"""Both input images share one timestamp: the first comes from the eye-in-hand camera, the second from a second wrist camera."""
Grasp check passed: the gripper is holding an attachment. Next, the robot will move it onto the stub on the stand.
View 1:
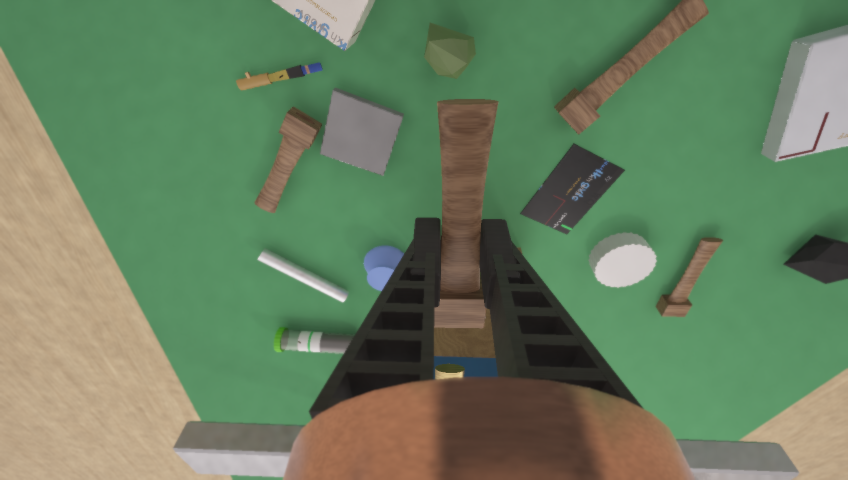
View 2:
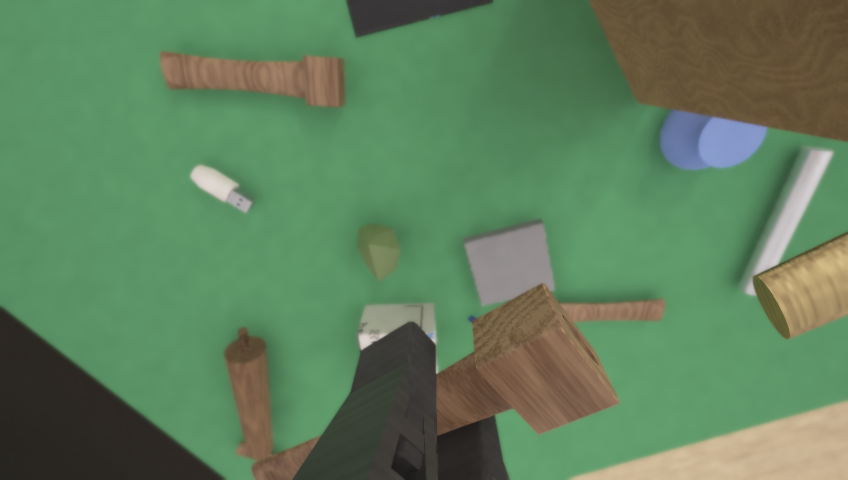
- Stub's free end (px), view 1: [449, 368]
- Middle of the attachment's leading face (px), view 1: [456, 316]
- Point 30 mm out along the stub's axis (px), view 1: [453, 324]
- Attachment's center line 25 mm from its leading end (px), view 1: [459, 269]
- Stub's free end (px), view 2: [771, 308]
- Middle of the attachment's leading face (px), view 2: [580, 340]
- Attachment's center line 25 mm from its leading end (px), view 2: [467, 393]
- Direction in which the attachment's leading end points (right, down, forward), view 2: [0.78, -0.53, -0.33]
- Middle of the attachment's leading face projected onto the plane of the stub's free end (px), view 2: [725, 269]
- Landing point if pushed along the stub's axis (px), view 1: [453, 352]

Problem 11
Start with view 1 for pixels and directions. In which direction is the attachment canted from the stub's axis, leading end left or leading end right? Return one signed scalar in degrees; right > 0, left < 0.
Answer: 1

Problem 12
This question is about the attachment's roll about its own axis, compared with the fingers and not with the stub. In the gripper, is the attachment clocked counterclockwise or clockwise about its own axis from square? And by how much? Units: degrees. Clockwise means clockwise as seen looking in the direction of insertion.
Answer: 0°

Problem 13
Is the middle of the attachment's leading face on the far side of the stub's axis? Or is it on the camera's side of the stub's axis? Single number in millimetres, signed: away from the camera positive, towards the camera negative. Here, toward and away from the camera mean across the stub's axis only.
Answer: 8

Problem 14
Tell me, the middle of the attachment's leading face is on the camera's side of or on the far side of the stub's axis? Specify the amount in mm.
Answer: Far side, 8 mm

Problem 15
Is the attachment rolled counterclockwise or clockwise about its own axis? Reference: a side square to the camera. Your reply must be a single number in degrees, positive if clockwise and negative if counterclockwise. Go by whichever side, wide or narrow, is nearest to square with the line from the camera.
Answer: -5

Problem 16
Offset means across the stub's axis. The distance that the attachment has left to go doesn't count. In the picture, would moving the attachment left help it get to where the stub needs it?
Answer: Yes

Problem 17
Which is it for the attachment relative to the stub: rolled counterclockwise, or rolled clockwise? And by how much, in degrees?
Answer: 0°

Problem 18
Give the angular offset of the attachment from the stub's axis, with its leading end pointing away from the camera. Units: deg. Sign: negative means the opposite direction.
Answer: -2

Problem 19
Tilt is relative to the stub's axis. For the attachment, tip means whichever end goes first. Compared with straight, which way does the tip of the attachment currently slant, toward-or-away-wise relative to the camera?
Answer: Toward the camera

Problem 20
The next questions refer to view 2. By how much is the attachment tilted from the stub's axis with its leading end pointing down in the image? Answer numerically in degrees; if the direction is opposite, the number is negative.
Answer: 1

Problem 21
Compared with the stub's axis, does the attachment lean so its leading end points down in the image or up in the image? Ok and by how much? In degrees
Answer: Down, 1°

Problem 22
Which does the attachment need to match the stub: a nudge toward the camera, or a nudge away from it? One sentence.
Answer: It needs a nudge toward the camera.

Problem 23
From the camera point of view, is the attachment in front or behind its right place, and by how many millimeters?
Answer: Behind, 4 mm
